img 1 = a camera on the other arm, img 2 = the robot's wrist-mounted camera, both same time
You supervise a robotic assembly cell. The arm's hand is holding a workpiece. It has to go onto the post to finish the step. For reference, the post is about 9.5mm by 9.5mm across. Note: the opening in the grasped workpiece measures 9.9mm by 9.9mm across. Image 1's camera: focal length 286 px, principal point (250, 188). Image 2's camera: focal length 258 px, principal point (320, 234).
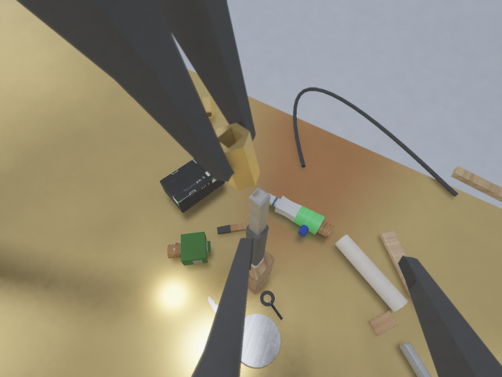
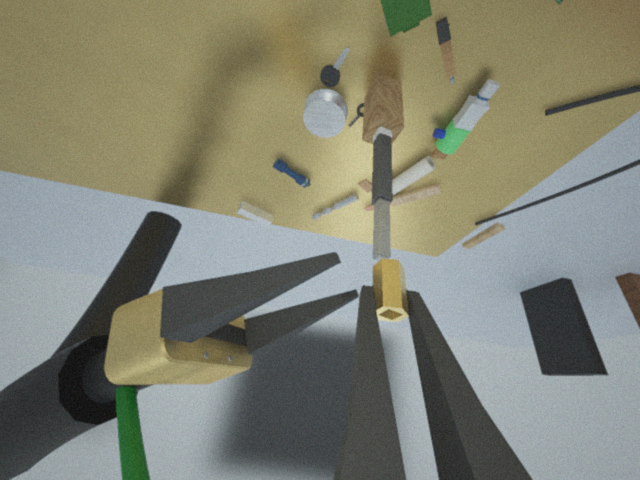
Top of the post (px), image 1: (260, 195)
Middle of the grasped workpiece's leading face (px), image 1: (243, 176)
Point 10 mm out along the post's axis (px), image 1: (260, 186)
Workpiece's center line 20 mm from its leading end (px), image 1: (235, 154)
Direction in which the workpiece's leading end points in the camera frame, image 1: [0.18, 0.54, 0.82]
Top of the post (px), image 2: (381, 259)
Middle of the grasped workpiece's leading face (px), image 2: (388, 266)
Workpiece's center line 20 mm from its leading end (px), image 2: (389, 294)
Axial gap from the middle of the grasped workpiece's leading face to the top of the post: 0.0104 m
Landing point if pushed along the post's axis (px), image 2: (388, 252)
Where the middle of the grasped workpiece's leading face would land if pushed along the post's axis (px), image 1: (243, 186)
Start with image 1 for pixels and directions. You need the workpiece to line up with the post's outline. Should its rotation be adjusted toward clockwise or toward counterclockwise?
It should be adjusted toward counterclockwise.
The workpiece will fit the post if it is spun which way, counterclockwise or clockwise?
counterclockwise
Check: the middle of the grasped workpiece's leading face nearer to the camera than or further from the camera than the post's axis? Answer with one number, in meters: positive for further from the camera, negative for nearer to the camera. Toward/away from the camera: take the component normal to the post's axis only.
0.0059
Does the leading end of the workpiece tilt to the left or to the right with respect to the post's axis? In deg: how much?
11° right
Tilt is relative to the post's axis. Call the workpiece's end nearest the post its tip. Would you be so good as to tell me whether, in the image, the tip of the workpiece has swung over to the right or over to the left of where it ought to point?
It has swung 11° over to the right.
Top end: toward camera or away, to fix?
toward
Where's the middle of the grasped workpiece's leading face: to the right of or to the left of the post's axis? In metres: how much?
0.0099 m left
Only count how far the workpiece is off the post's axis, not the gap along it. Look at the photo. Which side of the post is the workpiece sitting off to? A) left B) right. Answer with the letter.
A
